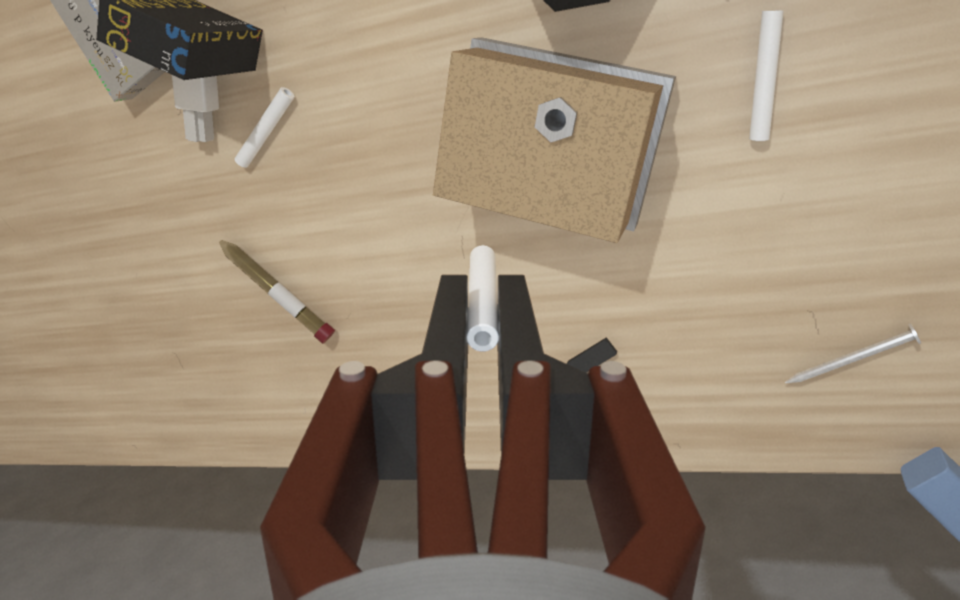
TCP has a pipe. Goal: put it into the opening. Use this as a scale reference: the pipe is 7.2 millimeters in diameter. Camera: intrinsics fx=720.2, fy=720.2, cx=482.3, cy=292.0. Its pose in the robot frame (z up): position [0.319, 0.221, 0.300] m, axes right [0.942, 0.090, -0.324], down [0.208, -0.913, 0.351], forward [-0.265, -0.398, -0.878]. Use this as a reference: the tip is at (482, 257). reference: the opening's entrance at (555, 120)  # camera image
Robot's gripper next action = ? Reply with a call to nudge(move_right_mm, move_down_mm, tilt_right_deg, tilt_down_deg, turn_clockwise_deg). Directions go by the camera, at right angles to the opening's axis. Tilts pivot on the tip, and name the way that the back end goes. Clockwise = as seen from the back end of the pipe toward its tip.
nudge(2.8, -28.7, -19, -5, 0)
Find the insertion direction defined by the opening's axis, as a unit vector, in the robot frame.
[0.00, 0.00, -1.00]
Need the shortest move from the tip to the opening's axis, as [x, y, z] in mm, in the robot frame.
[0.0, 28.8, 0.0]
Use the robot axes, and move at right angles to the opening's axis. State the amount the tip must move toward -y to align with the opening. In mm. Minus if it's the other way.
-29
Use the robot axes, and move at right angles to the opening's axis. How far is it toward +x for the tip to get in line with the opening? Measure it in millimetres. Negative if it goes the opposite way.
0
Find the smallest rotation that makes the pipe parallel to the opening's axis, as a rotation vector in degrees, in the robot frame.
[-3, -19, 0]
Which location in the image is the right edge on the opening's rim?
(566, 120)
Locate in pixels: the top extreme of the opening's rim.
(555, 108)
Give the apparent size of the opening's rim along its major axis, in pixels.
23 px
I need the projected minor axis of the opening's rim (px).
22 px
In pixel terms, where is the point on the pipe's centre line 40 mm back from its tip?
(482, 326)
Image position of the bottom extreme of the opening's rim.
(554, 131)
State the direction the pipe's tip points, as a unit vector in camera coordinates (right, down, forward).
[0.00, -0.45, 0.89]
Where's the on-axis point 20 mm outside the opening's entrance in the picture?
(540, 128)
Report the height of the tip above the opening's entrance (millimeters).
72 mm
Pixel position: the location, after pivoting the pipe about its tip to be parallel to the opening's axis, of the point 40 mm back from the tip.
(428, 309)
